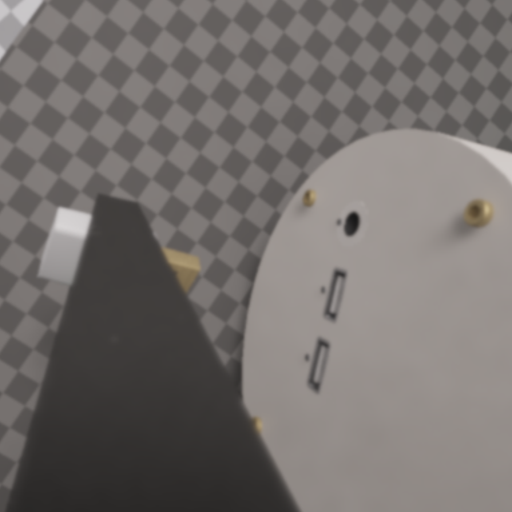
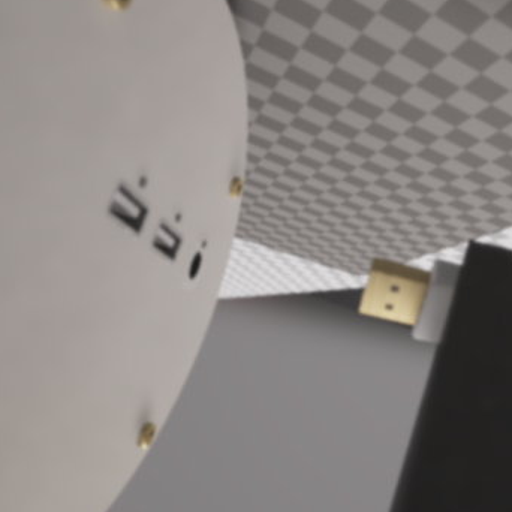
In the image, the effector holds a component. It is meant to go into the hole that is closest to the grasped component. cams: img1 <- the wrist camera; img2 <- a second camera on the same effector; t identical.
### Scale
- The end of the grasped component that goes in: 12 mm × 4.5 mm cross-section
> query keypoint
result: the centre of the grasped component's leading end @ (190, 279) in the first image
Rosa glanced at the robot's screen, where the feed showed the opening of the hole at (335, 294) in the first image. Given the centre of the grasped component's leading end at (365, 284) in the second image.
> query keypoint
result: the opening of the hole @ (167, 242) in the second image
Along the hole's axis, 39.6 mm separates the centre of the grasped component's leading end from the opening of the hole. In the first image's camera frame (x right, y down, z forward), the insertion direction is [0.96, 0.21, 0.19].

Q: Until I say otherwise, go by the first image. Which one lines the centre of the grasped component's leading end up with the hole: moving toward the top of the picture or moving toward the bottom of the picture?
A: up

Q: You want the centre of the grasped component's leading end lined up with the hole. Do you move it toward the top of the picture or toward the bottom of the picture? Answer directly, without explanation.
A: up

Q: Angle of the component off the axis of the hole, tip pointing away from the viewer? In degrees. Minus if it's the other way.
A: 0

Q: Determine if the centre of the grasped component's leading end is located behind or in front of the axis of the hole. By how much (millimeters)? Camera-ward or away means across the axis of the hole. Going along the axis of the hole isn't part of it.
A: behind, 0.4 mm

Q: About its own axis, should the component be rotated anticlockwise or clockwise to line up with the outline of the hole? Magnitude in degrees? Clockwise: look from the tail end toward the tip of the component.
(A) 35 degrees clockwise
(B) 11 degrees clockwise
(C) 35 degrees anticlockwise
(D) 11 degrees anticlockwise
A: C

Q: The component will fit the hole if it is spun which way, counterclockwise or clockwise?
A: counterclockwise
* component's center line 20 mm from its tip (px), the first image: (113, 259)
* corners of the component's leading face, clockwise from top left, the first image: (199, 256), (201, 269), (181, 302), (180, 288)
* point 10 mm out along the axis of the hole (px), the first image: (300, 287)
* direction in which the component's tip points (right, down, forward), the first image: [0.94, 0.27, 0.19]
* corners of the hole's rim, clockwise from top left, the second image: (161, 220), (181, 239), (173, 261), (151, 244)
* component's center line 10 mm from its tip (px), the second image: (413, 295)
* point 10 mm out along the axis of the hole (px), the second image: (219, 254)
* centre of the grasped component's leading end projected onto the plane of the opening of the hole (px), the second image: (161, 237)
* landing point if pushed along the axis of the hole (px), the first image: (332, 307)
